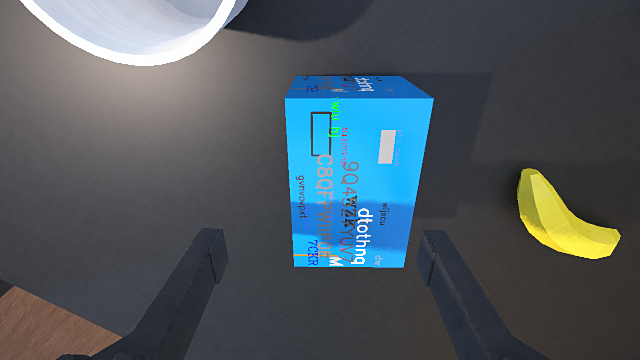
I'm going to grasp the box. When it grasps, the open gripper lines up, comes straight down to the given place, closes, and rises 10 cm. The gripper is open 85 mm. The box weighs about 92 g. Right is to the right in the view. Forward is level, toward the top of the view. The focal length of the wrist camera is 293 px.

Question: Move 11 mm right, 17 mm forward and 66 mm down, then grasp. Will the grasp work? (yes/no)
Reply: yes
